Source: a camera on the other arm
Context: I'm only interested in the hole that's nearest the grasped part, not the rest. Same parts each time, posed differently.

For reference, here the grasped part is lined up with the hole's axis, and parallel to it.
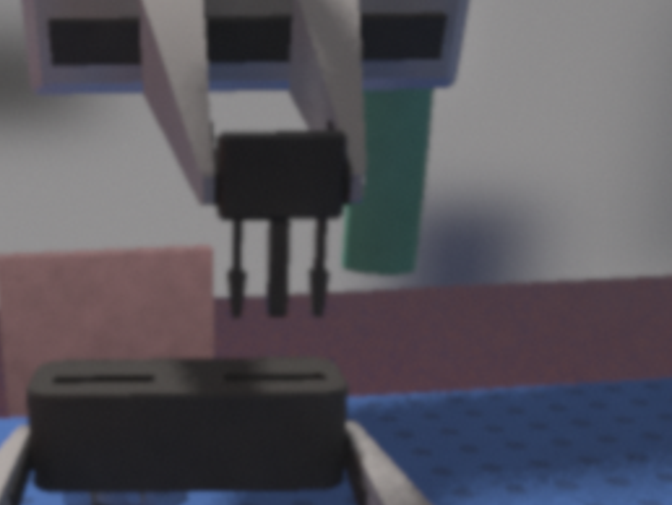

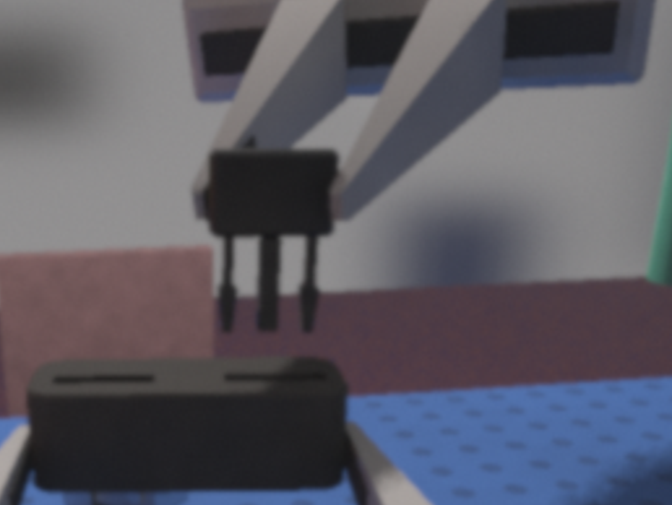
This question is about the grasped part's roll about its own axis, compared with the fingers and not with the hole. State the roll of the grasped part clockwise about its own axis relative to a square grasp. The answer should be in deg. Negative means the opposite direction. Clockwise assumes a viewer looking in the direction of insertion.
-25
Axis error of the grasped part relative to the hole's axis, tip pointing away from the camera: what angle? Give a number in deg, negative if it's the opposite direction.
1
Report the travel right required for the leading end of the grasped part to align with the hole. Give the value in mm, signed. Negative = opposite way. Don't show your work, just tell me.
2.0
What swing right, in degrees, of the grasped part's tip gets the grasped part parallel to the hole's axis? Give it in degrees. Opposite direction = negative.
1

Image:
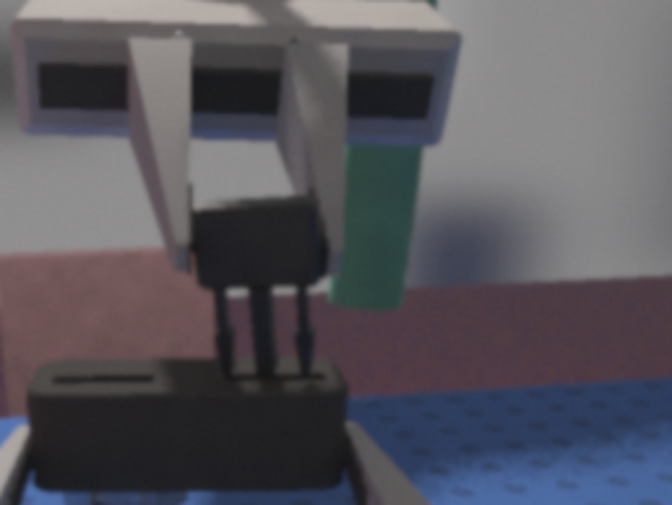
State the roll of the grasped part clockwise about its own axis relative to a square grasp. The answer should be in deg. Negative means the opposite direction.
15
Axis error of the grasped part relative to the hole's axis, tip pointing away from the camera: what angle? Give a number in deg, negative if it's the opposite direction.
10
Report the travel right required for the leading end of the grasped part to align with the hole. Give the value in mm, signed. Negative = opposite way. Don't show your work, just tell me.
1.6
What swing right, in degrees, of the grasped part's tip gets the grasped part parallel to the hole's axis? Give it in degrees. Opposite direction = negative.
-6

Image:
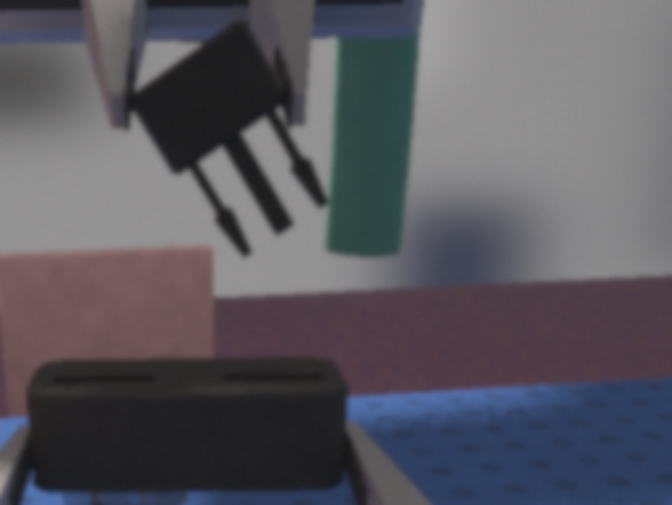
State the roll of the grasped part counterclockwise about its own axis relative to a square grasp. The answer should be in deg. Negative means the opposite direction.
0
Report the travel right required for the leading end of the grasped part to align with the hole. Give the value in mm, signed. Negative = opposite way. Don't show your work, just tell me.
-1.1
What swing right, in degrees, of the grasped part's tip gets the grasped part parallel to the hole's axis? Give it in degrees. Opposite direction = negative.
-32

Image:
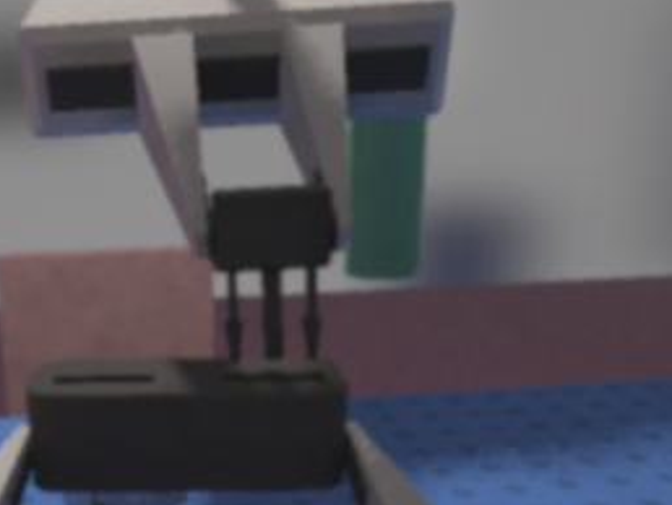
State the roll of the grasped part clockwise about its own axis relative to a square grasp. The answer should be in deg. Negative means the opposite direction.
0
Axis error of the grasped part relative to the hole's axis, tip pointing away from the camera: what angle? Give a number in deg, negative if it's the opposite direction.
0
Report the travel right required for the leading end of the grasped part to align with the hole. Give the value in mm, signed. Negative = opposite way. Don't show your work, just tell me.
0.5
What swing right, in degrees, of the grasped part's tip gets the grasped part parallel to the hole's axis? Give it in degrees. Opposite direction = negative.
-2

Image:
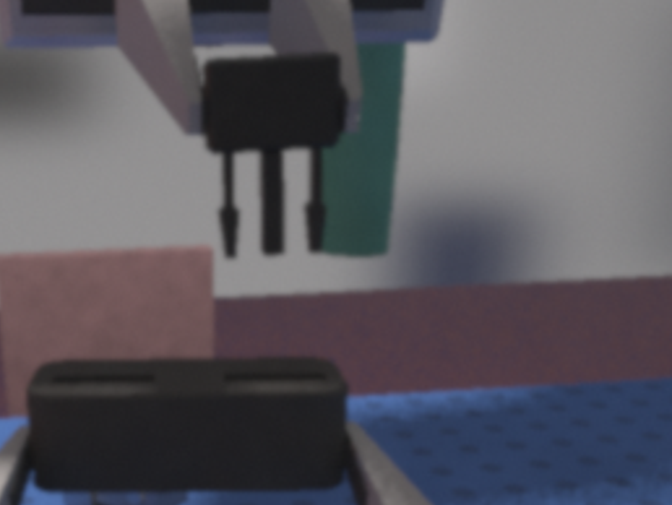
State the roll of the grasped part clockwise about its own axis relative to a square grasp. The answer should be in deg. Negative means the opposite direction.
0
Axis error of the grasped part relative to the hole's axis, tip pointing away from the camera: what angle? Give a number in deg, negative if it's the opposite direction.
1
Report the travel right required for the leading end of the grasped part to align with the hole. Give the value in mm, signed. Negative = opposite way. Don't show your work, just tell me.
1.2
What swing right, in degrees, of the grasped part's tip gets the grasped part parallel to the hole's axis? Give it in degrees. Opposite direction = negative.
-2

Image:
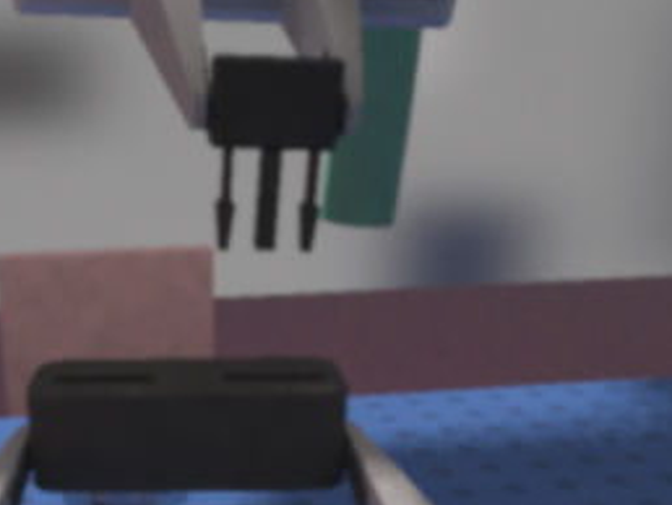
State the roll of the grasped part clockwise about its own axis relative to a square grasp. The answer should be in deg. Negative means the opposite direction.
0
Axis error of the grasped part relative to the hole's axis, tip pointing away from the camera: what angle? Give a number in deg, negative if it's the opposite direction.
3
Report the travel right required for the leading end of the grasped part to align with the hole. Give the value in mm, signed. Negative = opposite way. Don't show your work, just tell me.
3.0
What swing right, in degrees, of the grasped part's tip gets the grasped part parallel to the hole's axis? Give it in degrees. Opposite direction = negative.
3

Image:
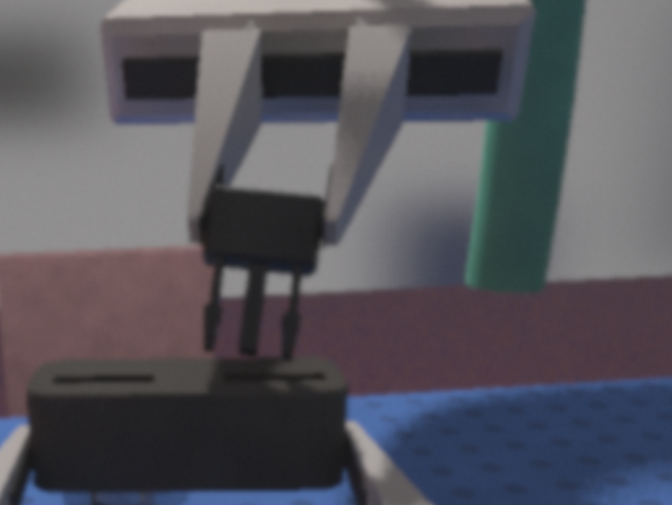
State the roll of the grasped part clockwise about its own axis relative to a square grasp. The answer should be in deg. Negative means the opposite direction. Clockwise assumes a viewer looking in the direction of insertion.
-6
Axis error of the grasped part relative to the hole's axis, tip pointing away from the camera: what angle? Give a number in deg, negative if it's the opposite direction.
-33
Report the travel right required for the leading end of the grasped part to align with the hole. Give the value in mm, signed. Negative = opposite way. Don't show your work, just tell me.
5.9
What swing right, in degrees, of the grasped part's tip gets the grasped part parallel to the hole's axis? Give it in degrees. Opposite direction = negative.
6
